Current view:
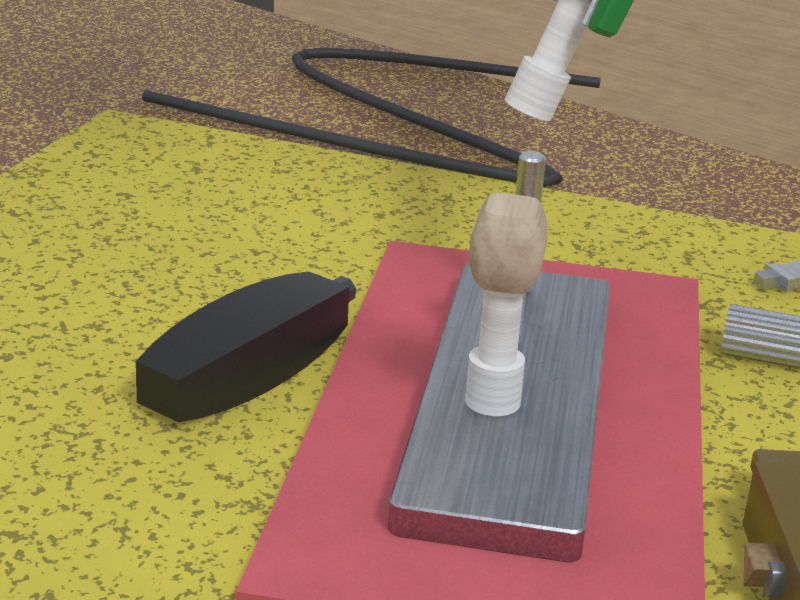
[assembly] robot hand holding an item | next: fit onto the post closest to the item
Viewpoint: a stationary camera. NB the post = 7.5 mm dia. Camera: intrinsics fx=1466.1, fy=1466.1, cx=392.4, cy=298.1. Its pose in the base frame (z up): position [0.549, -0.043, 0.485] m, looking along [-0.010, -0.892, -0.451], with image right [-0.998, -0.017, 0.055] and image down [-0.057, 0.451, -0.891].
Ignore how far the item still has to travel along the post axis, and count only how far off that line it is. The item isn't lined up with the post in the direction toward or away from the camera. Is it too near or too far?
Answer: Too near
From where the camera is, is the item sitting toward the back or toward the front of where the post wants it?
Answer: front
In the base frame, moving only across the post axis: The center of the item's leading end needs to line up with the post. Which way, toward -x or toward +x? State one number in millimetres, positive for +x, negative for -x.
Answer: -2.9
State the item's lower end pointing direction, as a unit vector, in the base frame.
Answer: [0.34, 0.10, -0.94]
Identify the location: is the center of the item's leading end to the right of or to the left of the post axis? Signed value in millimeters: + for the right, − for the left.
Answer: -2.8
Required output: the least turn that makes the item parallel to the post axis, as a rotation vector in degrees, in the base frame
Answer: [-6, 20, 0]
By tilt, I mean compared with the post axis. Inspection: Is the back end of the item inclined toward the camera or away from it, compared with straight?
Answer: The back end is inclined 7.9° away from the camera.
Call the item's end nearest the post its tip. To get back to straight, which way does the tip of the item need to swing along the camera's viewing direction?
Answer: Away from the camera
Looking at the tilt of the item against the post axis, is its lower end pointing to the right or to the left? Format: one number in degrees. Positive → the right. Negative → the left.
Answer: -19.0
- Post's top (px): [532, 155]
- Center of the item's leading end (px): [527, 110]
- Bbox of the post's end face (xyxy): [521, 151, 543, 159]
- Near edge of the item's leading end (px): [527, 115]
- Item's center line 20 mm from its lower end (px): [558, 43]
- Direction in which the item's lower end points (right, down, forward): [-0.39, 0.86, 0.33]
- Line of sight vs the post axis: 69.2 degrees
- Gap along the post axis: 13.3 mm
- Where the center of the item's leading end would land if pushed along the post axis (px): [522, 155]
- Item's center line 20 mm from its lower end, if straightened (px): [534, 39]
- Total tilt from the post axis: 20.5 degrees
